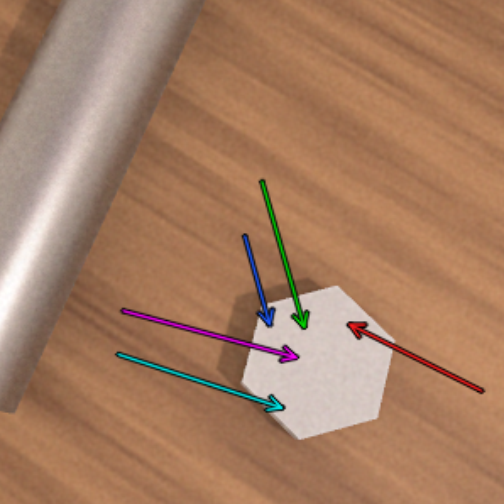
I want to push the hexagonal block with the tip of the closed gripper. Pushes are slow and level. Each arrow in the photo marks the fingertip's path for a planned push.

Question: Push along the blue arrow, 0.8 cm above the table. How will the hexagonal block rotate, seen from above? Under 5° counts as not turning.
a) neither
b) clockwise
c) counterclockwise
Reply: c
